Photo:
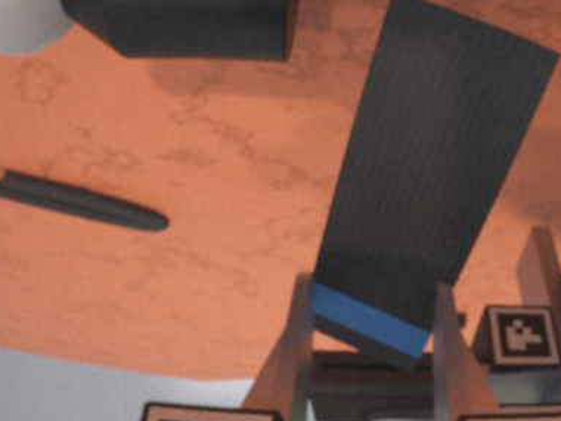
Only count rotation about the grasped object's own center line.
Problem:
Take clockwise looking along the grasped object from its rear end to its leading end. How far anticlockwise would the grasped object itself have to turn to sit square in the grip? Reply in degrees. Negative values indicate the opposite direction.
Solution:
17
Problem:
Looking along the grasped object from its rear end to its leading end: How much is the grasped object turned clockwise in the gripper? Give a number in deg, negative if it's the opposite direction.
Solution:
17
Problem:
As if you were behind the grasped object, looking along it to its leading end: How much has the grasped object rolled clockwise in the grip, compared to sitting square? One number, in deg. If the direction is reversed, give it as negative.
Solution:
17
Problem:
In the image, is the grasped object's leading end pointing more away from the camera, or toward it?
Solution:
away
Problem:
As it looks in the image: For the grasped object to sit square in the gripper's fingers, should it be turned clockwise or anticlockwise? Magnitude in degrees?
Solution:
17 degrees anticlockwise
